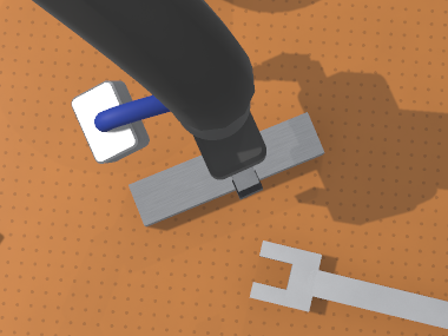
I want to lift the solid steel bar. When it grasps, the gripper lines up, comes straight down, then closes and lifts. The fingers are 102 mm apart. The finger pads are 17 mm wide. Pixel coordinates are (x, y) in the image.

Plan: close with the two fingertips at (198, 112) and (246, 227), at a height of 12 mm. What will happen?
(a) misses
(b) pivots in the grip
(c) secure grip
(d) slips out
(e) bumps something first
c
